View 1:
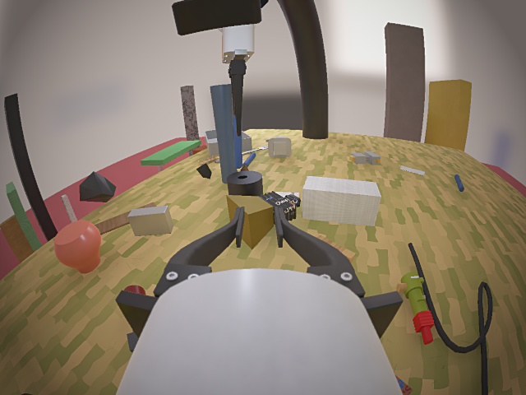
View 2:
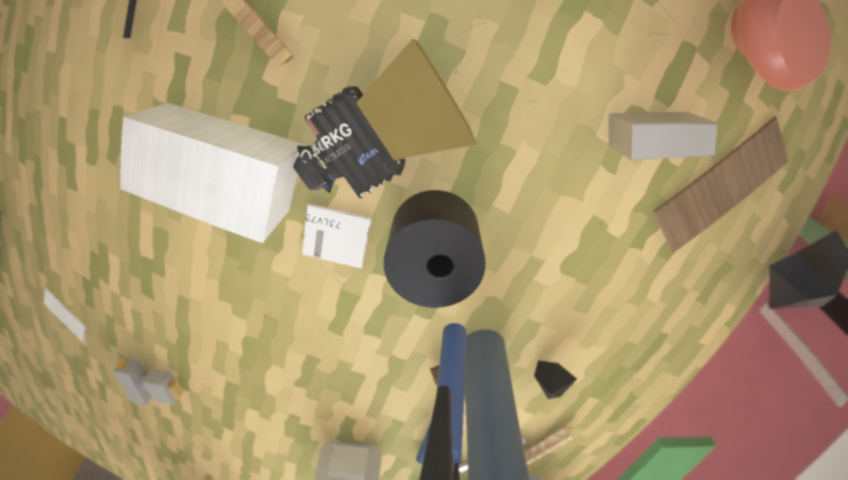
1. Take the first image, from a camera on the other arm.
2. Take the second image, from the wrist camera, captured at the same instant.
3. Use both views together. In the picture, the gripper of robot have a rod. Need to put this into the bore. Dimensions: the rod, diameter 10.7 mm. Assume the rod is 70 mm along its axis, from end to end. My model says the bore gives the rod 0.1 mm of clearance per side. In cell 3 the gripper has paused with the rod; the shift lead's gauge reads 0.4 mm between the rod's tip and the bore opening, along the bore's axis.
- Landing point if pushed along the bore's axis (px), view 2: (454, 328)
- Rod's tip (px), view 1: (238, 167)
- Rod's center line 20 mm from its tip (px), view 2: (452, 359)
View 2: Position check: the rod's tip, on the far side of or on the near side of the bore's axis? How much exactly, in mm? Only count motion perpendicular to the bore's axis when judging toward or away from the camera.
32.7 mm to the far side
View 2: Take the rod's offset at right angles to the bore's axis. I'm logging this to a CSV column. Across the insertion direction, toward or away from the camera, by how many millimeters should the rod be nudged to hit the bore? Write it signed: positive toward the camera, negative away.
32.7
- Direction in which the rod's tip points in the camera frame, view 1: [-0.02, 0.90, 0.44]
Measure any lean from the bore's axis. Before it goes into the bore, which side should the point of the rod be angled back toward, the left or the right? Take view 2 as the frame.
It should be angled back toward the left.
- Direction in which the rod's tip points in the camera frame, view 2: [0.10, -0.45, 0.89]
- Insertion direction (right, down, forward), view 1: [0.05, 0.90, 0.44]
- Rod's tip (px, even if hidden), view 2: (454, 329)
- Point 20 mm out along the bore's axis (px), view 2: (440, 294)
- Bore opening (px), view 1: (242, 176)
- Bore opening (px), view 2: (440, 267)
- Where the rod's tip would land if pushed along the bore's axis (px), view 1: (238, 168)
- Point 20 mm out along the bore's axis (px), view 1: (240, 160)
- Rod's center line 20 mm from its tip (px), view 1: (238, 153)
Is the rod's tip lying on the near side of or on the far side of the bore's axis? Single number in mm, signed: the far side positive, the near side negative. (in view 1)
32.9
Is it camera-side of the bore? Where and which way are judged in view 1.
No.
